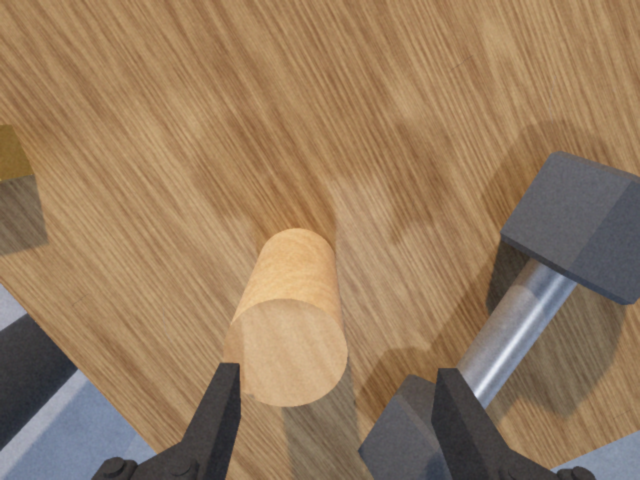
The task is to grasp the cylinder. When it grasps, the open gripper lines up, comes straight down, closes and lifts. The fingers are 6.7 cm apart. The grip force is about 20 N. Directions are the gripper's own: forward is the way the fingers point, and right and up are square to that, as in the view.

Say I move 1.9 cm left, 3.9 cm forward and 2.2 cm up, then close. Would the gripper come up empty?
No

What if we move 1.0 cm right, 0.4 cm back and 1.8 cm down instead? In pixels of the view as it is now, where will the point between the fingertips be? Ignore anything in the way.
(365, 445)

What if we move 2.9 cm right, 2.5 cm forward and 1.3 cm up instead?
(408, 326)

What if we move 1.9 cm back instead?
(340, 435)

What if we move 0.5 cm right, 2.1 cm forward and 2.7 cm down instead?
(344, 415)

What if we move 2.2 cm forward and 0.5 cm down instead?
(334, 366)

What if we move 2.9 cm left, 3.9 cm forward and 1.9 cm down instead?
(267, 371)

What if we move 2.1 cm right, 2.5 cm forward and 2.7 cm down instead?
(380, 409)
